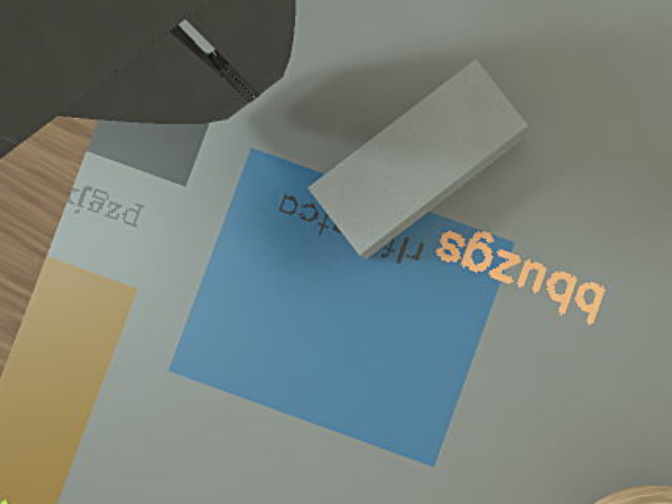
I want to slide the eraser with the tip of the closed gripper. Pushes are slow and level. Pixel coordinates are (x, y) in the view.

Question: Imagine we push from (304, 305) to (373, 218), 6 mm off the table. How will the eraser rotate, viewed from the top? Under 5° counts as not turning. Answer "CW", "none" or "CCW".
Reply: none
